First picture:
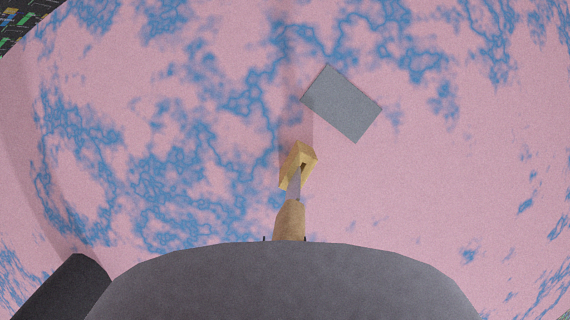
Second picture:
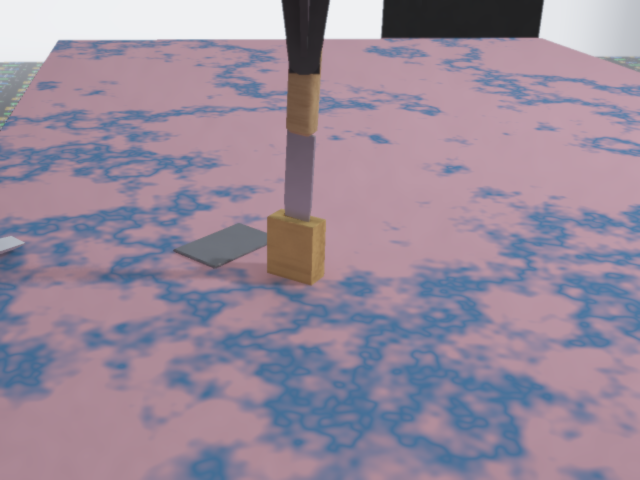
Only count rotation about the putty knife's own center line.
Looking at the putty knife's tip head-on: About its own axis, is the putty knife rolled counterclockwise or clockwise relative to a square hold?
counterclockwise

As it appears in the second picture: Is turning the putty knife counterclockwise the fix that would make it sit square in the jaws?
yes
